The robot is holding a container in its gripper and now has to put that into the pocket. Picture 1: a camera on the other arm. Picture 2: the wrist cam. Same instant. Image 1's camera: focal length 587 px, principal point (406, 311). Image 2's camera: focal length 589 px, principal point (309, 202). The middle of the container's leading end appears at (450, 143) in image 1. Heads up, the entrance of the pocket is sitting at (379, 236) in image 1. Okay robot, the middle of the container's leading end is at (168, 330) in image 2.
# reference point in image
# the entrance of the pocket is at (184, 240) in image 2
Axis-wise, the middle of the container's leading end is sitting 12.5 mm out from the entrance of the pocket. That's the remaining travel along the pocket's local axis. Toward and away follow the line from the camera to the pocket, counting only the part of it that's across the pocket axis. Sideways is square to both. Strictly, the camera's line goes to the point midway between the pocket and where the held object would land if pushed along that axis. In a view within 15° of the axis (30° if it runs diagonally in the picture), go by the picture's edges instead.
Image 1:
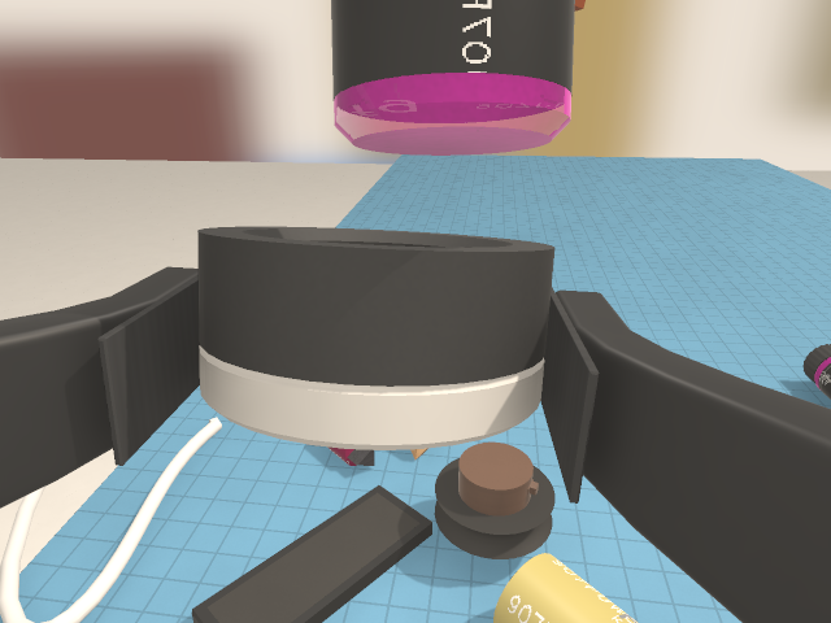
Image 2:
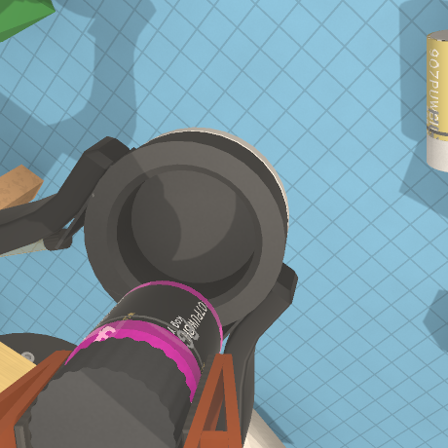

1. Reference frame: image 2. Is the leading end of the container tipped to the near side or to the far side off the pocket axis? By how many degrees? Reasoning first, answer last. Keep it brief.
If it were straight, the container would be seen about 31° from end-on
It's seen about 29° from end-on
Its tail end leans 31 - 29 = 2° to the near side, so its leading end points to the far side
So: 2° to the far side
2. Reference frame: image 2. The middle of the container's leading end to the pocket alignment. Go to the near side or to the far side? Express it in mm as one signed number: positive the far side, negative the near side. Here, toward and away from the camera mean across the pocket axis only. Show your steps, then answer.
Image 2: leading end at (168, 330), pocket at (184, 240)
Image 1: leading end at (450, 143), pocket at (379, 236)
Let g be the gap along the axis, d the offset away from image 2's camera, and s the offset to the right in image 2
s ≈ 7.8 mm
In image 2 it looks 21.0 mm out along the axis: 0.4 g + 0.92 d - 0.06 s = 21.0
In image 1 it looks 11.6 mm out along the axis: 1.0 g - 0.05 d = 11.6
Solving: g = 12.5 mm, d = 17.9 mm
So: -17.9
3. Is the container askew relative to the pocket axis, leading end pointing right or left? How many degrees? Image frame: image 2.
3° right
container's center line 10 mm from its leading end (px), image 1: (451, 56)
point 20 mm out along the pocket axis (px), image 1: (384, 100)
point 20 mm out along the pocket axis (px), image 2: (165, 270)
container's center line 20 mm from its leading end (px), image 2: (143, 370)
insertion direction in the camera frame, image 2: [0.01, -0.27, 0.96]
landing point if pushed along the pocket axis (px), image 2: (180, 308)
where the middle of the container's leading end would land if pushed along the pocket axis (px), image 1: (444, 246)
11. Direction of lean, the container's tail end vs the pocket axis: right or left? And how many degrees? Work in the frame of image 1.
3° left
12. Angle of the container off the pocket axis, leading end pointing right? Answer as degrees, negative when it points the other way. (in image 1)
3
